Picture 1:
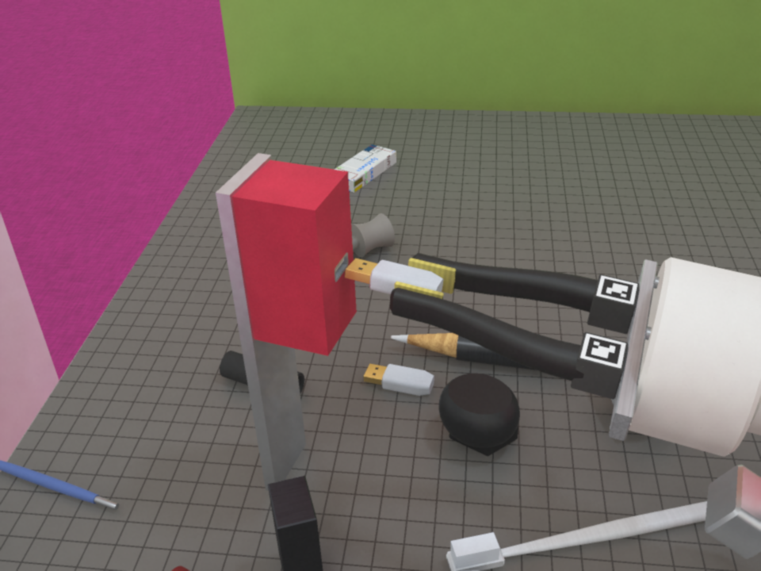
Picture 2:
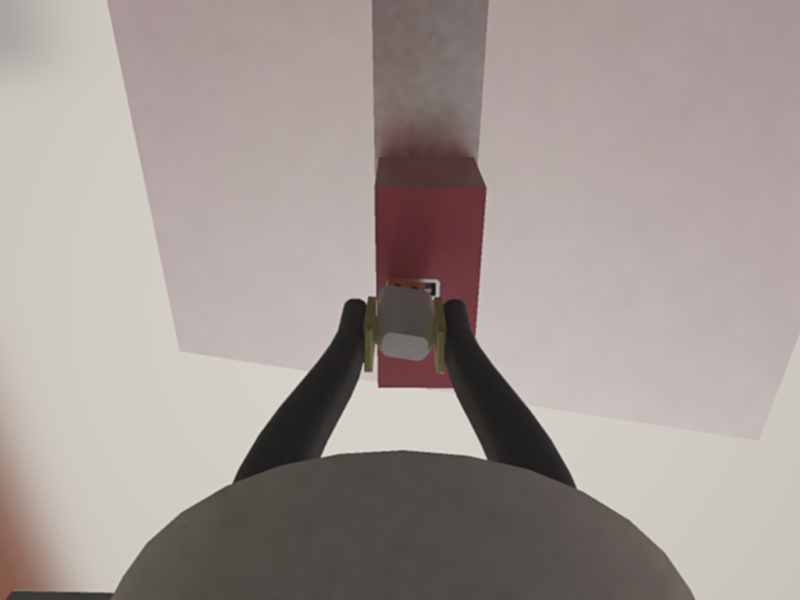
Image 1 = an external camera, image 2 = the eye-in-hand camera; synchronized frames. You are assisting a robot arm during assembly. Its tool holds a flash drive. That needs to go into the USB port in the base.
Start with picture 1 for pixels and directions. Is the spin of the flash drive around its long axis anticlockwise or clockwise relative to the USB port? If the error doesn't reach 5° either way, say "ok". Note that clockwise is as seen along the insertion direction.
clockwise
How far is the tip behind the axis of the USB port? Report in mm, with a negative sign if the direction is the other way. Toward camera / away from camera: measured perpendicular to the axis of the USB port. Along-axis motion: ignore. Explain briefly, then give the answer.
Picture 1: tip at (350, 267), USB port at (341, 267)
Picture 2: tip at (405, 286), USB port at (416, 289)
Let g be the gap along the axis, d the offset away from picture 1's camera, and s the offset downward in picture 1
s ≈ -0.4 mm
In picture 1 it looks 3.7 mm out along the axis: 0.94 g + 0.35 d = 3.7
In picture 2 it looks -3.6 mm across the axis (right is positive): -0.77 d + 0.64 s = -3.6
Solving: g = 2.3 mm, d = 4.3 mm
Answer: 4.3
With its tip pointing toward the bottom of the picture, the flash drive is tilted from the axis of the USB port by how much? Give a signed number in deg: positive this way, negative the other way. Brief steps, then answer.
Tip at (350, 267)
30 mm back along its center line: (415, 284)
If it were straight, that would be at (415, 280)
The difference has a component of 3.9 px toward the bottom of the picture
At about 2.34 px/mm, that's 3.9 / 2.34 = 1.7 mm
Its back end leans asin(1.7 / 30) = 3° that way, so its tip points toward the top of the picture
Answer: -3
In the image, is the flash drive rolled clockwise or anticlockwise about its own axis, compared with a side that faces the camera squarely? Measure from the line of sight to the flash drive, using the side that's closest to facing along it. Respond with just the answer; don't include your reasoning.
anticlockwise
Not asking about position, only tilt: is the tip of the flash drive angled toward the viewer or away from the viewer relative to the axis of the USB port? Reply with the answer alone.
toward
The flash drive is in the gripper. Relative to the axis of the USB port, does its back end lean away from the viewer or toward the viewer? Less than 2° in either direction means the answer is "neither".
away
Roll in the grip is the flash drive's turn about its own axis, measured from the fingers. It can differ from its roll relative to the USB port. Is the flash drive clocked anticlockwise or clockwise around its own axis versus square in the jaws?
clockwise
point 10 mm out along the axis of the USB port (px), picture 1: (362, 271)
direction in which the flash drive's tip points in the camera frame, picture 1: [-0.94, -0.24, 0.25]
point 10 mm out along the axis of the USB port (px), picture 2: (417, 304)
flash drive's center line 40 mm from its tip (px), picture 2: (404, 345)
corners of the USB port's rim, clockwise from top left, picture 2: (397, 282), (436, 282), (435, 296), (397, 296)
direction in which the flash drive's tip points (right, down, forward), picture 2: [0.03, -0.41, 0.91]
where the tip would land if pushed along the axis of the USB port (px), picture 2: (405, 282)
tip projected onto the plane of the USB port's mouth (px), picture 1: (345, 266)
